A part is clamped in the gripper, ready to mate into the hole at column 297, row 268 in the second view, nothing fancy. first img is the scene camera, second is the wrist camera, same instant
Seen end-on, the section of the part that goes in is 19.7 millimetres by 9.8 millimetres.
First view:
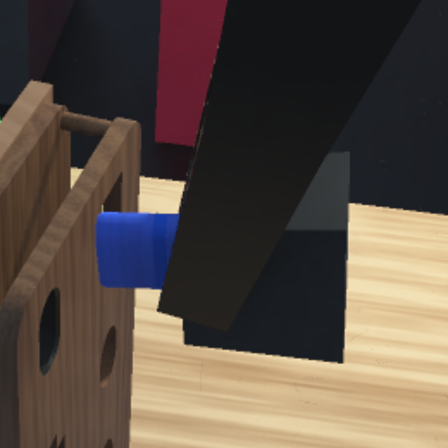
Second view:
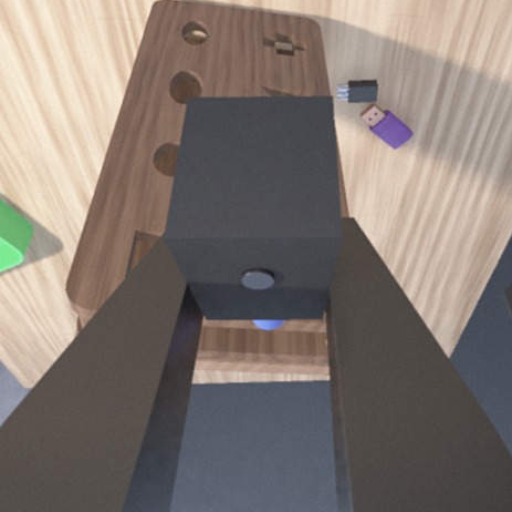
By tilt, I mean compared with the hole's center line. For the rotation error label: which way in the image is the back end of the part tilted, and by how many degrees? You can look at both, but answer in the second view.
Left, 8.0°
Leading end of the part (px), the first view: (100, 249)
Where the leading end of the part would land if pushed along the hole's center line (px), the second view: (266, 316)

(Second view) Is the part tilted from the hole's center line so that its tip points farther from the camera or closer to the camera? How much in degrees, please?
Farther, 8.2°
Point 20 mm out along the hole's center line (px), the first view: (128, 350)
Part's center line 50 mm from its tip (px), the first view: (312, 256)
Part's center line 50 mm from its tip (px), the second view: (259, 186)
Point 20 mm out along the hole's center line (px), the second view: (308, 227)

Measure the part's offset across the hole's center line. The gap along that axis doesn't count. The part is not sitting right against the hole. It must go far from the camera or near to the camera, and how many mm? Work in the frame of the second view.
Far from the camera, by 21.6 mm.

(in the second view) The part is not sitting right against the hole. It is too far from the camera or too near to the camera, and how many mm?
Too near to the camera, by 21.6 mm.

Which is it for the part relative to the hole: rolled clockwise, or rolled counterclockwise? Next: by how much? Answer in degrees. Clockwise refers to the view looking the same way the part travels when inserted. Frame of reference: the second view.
Clockwise, 1.7°

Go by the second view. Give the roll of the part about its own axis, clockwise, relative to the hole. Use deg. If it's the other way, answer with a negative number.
1.7
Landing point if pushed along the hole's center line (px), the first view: (65, 241)
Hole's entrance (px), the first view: (50, 331)
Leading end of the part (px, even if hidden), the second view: (269, 300)

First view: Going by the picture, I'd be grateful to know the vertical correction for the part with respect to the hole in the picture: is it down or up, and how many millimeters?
Down, 21.7 mm
